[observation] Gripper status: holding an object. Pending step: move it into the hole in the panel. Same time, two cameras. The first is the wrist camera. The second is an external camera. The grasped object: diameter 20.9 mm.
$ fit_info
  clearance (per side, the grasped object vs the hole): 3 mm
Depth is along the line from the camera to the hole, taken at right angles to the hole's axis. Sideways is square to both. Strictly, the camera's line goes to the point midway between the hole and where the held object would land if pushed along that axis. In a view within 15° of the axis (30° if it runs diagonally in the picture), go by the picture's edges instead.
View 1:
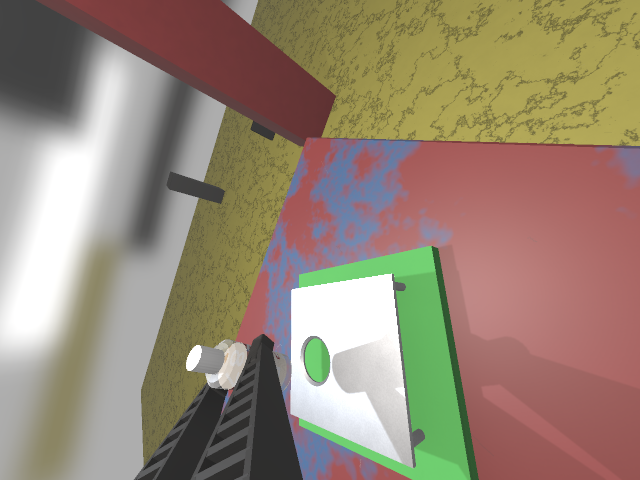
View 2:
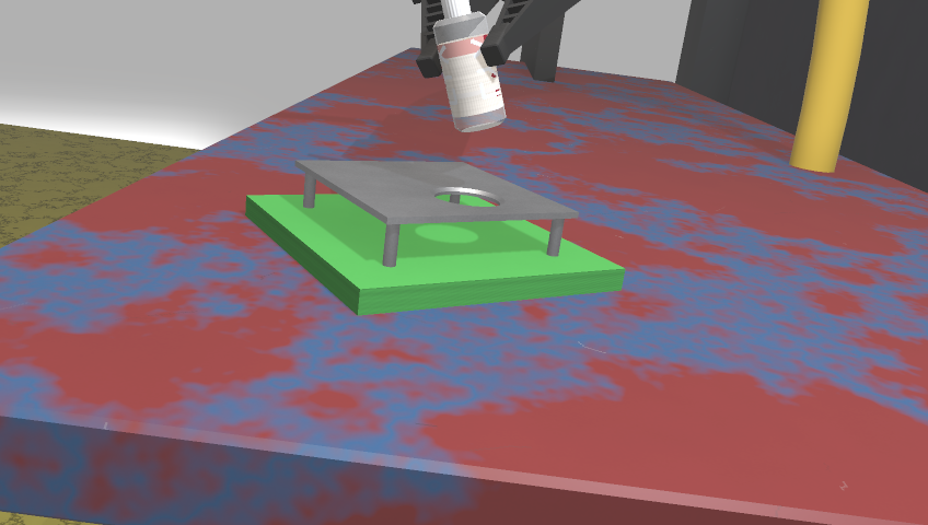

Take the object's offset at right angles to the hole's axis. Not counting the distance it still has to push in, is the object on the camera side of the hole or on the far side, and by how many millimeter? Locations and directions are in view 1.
On the camera side, 1 mm.
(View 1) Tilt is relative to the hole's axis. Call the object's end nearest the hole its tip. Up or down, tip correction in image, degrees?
Up 14°
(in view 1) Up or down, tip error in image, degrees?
Down 14°
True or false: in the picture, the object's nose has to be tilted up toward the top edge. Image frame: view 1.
True
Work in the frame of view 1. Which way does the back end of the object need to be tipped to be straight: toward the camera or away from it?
The back end needs to be tipped away from the camera.
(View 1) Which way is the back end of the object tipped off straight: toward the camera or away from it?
The back end is tipped toward the camera.
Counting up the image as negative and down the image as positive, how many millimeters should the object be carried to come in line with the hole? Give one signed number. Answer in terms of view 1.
-4 mm
